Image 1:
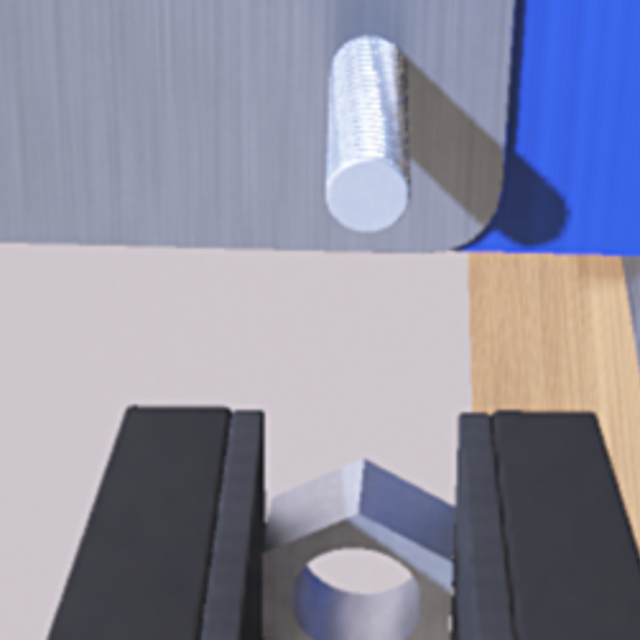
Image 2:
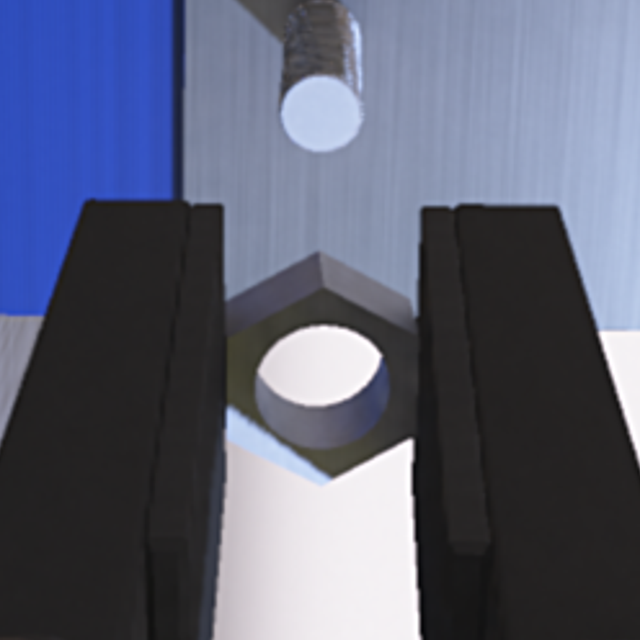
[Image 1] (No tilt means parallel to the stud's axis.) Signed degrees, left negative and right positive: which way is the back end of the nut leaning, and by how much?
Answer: -3°
